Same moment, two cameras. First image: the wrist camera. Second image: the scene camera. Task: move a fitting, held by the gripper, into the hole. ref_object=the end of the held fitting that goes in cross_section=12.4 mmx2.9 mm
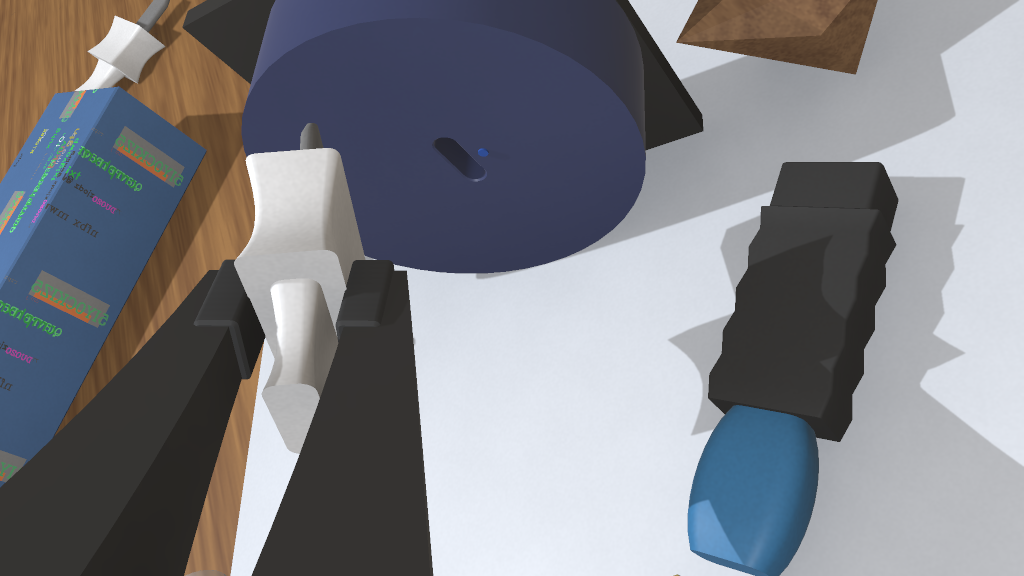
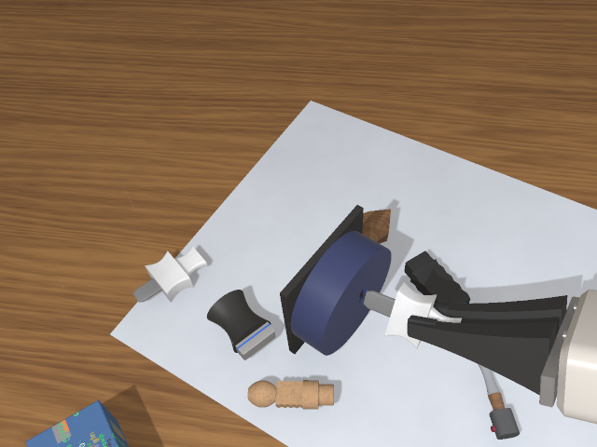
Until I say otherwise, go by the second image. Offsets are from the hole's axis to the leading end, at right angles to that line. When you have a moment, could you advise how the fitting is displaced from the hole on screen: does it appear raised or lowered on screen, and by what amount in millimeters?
Raised, 1 mm
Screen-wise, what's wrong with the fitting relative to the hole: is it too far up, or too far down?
It's too far up on the screen.
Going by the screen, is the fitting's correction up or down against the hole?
The correction is down on the screen.
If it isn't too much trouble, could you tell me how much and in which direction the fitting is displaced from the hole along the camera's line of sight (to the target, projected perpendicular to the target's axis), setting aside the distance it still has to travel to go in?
29 mm toward the camera
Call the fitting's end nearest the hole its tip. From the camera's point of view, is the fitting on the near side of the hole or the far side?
The near side.
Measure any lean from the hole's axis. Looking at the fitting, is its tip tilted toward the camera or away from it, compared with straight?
toward
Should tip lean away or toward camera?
away
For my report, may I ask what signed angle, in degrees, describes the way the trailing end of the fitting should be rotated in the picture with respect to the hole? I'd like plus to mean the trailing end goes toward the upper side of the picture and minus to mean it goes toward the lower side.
-10°
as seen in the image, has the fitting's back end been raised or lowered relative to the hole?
it's been raised.
